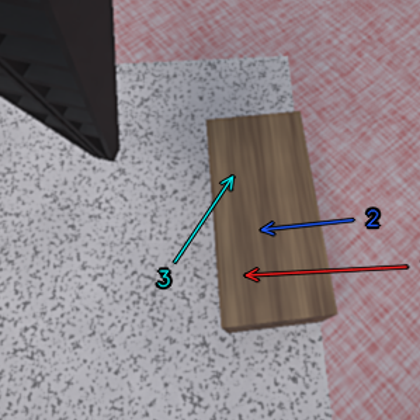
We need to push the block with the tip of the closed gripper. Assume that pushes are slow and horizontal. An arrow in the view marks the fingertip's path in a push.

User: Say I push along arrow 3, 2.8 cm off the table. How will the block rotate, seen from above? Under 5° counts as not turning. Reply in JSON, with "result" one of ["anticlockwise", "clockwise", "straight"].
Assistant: {"result": "clockwise"}

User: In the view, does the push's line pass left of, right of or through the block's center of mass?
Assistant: Left of it

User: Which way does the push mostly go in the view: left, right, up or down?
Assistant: up
